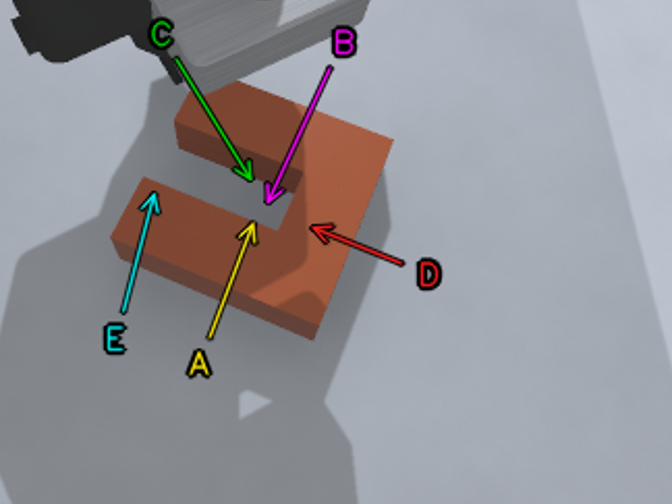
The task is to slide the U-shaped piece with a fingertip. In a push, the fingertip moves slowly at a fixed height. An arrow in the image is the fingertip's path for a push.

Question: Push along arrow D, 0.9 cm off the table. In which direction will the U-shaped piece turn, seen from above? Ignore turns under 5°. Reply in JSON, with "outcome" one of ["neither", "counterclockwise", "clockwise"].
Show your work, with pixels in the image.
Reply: The push goes from (401, 263) to (313, 227).
In the image, it goes mostly left.
The center of mass is at (265, 203). Projected to the push's height, it's at (264, 207).
The push's line passes through the center of mass.
Pushing left, through the center of mass, slides it with almost no turn.
Answer: {"outcome": "neither"}
